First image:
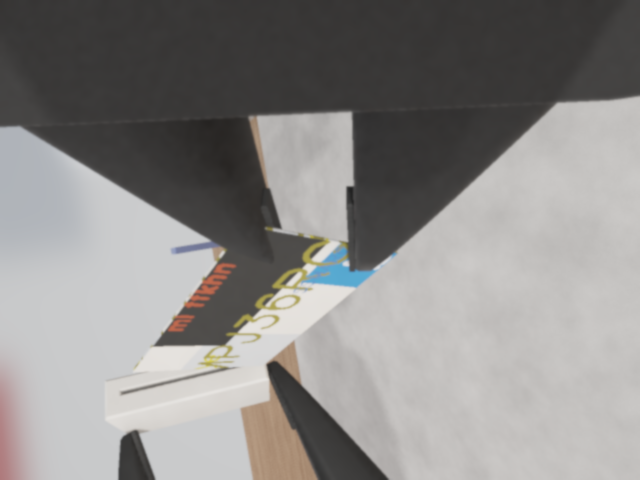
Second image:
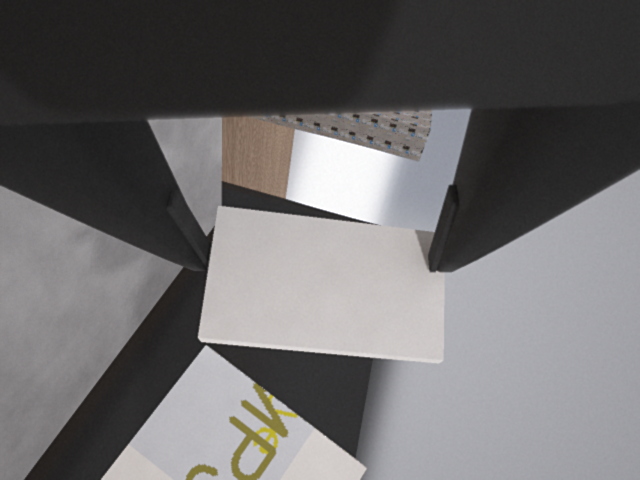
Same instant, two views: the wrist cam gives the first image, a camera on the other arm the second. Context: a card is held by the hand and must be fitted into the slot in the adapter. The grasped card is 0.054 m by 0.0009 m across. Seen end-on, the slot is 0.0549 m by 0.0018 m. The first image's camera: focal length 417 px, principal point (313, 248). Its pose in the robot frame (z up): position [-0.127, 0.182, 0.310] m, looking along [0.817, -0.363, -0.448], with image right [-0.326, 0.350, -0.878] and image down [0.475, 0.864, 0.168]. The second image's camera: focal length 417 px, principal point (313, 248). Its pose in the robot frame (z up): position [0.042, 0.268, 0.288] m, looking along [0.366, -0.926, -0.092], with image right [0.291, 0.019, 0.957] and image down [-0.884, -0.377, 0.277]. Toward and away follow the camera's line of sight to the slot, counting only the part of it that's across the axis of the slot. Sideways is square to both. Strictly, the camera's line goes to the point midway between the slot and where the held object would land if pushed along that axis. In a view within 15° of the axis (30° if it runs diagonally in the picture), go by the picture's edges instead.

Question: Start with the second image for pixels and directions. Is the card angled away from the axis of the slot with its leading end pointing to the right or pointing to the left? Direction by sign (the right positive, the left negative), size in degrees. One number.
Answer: 31
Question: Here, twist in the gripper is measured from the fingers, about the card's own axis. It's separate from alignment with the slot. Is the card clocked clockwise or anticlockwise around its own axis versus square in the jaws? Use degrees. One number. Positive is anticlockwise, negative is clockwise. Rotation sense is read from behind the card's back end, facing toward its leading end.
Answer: 24
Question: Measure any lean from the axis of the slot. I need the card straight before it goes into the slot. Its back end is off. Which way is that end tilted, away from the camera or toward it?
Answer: Toward the camera.
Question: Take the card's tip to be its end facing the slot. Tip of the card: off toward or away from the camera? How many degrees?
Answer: Away, 2°
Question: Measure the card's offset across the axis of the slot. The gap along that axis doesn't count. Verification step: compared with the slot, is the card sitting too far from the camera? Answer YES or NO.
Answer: NO
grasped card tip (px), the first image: (204, 367)
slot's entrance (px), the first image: (189, 376)
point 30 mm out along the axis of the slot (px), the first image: (175, 352)
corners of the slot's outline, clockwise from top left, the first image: (121, 390), (251, 359), (252, 363), (121, 394)
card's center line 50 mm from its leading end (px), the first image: (266, 305)
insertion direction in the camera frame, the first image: [-0.09, 0.55, 0.83]
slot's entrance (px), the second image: (317, 352)
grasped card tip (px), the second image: (285, 405)
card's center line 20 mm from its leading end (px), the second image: (238, 472)
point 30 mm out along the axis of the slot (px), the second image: (307, 466)
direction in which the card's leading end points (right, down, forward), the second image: [0.59, -0.77, 0.24]
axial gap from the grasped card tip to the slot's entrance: 15 mm
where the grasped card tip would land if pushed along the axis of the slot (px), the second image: (290, 349)
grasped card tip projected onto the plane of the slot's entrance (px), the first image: (208, 378)
